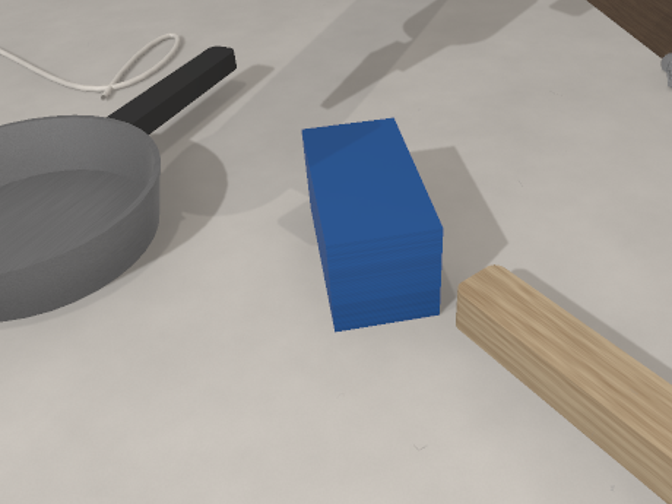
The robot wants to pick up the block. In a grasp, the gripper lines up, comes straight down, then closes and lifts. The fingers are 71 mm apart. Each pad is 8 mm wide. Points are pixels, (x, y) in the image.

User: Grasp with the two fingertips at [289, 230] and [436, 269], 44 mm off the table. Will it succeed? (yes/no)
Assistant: no
